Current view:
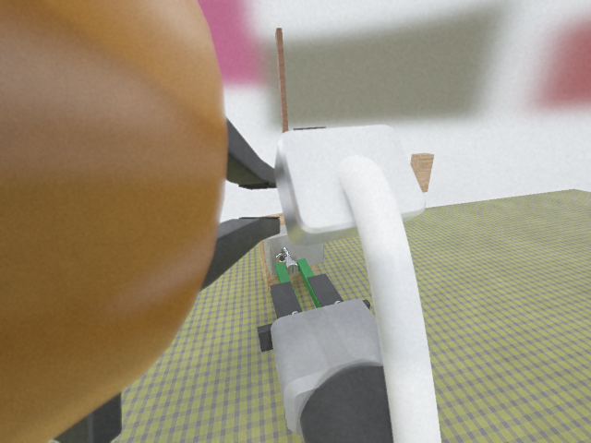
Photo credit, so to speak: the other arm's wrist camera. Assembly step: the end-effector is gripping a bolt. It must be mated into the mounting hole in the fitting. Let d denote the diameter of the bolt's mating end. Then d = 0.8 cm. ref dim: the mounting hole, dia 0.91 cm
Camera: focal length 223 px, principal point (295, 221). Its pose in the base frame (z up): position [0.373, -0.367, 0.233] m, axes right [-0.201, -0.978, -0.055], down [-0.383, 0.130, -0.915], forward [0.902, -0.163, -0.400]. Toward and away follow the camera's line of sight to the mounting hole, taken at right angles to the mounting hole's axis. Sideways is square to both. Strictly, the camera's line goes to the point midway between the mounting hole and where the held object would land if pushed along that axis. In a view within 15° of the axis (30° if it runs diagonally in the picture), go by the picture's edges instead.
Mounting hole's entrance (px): (282, 258)
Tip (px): (284, 249)
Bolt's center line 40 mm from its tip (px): (291, 266)
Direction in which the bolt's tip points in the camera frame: [-0.26, -0.37, 0.89]
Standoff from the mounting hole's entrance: 1.6 mm
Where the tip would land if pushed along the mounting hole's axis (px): (283, 249)
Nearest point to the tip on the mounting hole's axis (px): (283, 259)
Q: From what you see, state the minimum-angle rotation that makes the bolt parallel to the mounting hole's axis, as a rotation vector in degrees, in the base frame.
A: [0, 0, 6]
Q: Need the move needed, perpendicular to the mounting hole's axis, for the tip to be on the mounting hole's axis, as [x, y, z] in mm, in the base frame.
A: [-0.4, 2.3, -13.9]
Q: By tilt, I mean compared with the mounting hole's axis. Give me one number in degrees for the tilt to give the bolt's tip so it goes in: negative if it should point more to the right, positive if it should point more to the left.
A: +5°
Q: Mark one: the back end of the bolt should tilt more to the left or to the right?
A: right
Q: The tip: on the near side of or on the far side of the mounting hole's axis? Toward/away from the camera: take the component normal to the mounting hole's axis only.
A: Near side
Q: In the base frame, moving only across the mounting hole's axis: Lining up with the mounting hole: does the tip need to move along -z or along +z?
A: -z
